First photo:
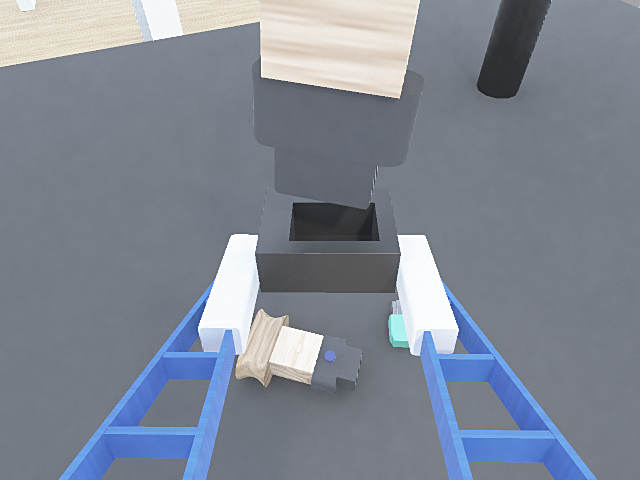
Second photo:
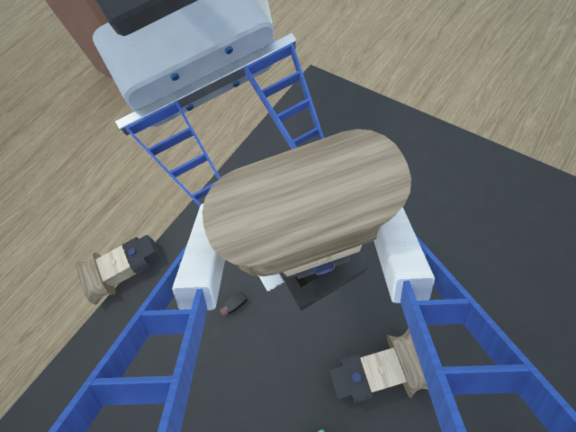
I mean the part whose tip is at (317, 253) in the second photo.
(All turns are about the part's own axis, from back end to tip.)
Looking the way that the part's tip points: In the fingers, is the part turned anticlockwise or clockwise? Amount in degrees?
16° anticlockwise
